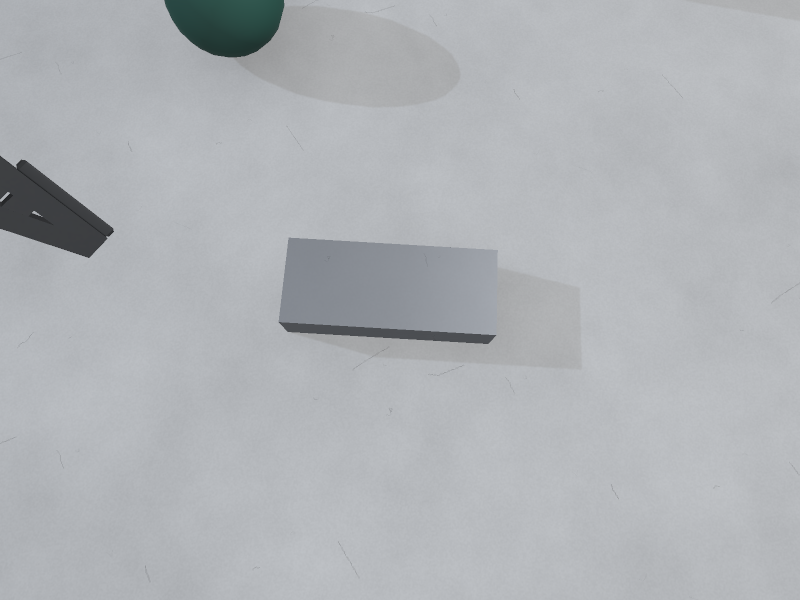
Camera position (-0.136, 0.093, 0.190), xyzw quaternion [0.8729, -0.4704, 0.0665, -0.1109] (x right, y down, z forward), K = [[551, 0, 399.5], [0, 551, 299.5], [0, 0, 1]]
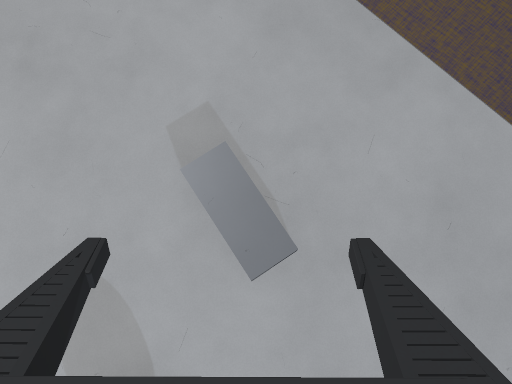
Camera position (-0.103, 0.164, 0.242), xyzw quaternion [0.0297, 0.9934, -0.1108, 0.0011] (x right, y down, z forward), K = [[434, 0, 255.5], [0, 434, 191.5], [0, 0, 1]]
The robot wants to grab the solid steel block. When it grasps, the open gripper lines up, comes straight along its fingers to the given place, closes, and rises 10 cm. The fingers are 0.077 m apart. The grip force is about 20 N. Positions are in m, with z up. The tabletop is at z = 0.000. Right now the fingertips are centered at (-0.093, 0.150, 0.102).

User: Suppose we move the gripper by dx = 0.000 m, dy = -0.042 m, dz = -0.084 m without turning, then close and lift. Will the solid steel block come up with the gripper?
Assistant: No.

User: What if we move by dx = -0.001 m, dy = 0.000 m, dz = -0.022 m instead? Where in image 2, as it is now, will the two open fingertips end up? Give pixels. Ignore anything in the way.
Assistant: (131, 251) and (339, 252)

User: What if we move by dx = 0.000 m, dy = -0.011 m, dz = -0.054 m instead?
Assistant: (150, 233) and (322, 233)

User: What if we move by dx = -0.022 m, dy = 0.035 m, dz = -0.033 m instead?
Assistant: (196, 342) and (400, 343)

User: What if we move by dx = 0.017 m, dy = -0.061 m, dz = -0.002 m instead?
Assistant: (65, 78) and (281, 78)

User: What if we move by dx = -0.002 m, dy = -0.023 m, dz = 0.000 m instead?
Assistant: (117, 175) and (348, 175)

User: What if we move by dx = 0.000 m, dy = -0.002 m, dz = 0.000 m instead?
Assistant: (109, 238) and (348, 239)
